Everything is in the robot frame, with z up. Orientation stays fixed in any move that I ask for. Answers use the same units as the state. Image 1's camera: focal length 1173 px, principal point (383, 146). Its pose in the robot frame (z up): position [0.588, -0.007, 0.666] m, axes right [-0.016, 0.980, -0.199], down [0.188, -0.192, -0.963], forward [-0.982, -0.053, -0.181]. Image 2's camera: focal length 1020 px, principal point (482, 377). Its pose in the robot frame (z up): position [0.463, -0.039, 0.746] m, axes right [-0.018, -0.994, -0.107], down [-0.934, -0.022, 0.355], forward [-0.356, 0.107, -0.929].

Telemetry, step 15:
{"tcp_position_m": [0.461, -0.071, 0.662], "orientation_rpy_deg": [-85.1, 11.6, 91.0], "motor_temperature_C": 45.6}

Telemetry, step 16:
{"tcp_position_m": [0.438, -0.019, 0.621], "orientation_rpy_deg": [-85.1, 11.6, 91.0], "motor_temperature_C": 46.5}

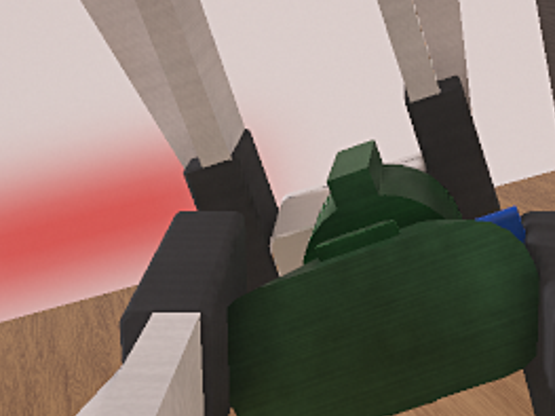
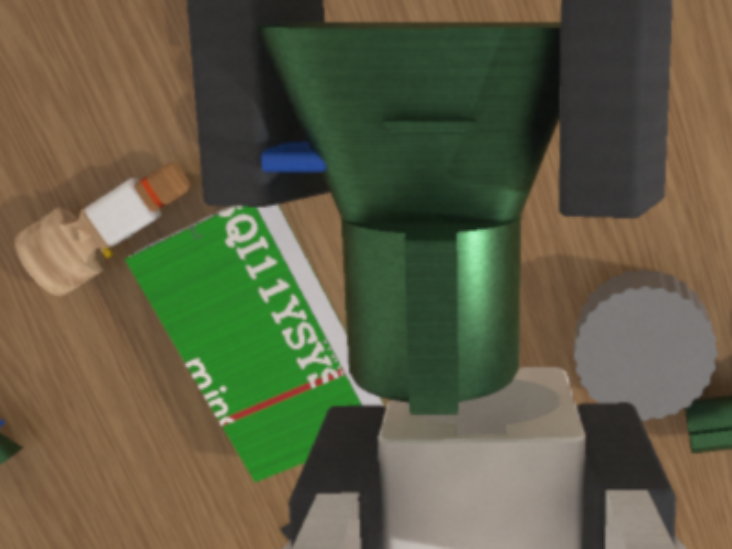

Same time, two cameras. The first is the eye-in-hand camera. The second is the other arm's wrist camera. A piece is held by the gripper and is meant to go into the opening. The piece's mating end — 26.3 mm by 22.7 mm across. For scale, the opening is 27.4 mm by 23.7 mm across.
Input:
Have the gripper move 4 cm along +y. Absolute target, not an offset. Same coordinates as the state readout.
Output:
[0.438, 0.021, 0.621]
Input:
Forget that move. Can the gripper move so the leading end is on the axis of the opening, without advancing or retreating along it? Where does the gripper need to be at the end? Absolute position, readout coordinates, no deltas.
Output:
[0.437, -0.023, 0.605]
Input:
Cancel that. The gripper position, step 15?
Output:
[0.461, -0.071, 0.662]
